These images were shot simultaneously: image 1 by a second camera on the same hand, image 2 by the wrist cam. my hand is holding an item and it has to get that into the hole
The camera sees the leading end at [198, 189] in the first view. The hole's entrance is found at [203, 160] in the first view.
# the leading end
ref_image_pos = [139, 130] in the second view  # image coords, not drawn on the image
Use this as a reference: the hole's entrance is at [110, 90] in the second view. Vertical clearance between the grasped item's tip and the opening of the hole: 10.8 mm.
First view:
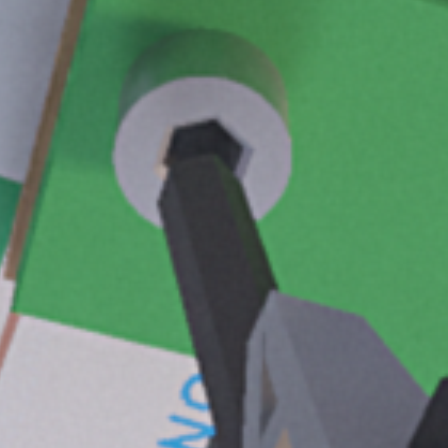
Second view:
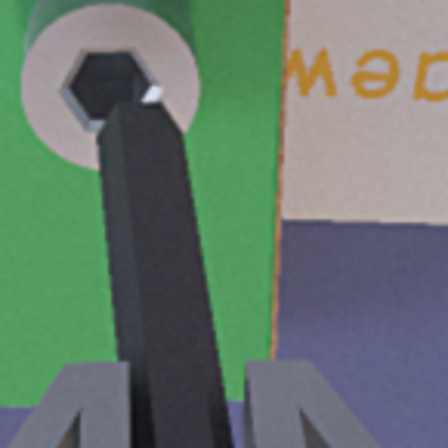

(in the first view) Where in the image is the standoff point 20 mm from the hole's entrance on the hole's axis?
[202, 274]
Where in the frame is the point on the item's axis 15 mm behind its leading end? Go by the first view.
[224, 277]
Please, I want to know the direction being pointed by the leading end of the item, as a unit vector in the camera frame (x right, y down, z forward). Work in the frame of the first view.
[-0.15, -0.63, 0.76]
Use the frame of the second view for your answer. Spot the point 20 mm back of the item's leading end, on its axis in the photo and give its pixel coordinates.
[157, 276]
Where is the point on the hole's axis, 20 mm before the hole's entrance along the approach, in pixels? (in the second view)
[108, 196]
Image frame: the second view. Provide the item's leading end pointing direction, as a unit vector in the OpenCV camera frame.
[-0.07, -0.75, 0.65]
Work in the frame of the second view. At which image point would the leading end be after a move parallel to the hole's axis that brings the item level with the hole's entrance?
[138, 77]
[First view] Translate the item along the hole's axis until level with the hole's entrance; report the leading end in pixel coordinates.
[198, 131]
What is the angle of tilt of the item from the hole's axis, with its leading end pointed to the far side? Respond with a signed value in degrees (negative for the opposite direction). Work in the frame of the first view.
+1
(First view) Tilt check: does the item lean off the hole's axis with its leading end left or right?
Left
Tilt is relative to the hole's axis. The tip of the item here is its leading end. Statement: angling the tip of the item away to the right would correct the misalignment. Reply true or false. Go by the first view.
true
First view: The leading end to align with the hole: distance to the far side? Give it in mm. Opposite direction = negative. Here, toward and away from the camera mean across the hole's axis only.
+3
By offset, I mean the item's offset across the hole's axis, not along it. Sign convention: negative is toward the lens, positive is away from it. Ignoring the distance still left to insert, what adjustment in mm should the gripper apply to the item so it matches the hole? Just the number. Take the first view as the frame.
3
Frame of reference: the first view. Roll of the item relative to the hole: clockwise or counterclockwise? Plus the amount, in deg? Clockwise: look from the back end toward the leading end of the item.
Clockwise, 1°
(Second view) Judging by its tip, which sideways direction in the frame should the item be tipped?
Right
